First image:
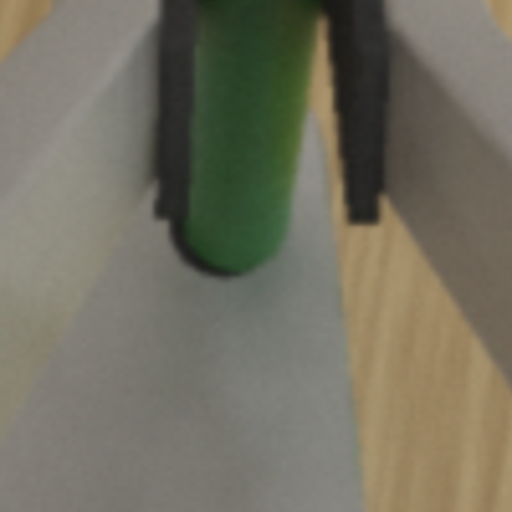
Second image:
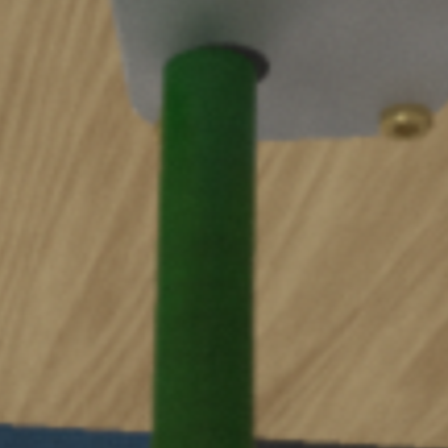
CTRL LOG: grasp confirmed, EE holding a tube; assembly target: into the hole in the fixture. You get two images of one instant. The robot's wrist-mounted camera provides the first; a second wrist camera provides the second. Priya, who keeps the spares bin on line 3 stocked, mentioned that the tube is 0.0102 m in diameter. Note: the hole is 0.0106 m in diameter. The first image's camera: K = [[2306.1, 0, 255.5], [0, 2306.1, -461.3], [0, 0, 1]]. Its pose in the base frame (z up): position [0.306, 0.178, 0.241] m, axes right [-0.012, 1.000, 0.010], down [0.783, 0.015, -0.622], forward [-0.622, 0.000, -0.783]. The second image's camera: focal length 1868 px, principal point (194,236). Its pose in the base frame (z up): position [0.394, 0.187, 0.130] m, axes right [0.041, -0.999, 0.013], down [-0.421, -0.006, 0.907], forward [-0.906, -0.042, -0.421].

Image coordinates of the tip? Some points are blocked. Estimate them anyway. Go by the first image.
(236,217)

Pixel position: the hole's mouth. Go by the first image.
(224,223)

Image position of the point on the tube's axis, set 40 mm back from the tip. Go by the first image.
(254,43)

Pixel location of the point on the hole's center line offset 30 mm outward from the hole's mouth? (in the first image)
(224,85)

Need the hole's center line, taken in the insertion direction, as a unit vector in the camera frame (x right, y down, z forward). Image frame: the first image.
[-0.01, 0.62, 0.78]

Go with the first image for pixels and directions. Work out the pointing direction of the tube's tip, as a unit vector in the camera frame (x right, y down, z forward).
[-0.04, 0.59, 0.81]

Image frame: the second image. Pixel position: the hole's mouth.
(220,68)

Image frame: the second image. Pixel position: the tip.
(209,73)

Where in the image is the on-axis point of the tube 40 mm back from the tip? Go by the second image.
(203,423)

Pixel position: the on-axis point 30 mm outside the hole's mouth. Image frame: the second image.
(225,329)

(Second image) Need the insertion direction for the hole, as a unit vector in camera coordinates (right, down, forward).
[-0.01, -0.91, 0.42]

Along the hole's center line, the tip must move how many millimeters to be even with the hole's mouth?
0.4 mm

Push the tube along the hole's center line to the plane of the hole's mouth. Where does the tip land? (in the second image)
(209,70)

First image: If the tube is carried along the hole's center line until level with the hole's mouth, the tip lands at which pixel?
(236,219)

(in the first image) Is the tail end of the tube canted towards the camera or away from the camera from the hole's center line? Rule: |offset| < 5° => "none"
none

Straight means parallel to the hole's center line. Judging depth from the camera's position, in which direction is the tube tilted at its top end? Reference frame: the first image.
Toward the camera's position

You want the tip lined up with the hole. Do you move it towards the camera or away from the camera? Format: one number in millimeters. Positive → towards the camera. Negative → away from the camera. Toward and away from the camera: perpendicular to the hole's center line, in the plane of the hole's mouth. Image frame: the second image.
0.3
